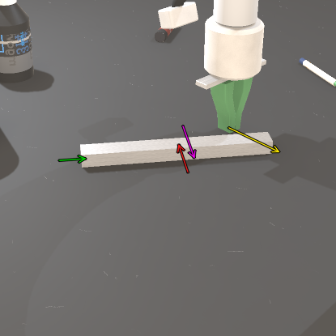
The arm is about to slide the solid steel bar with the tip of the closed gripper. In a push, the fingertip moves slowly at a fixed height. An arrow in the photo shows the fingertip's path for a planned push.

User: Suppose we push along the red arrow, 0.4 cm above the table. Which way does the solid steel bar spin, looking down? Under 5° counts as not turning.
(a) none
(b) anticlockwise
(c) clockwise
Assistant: b
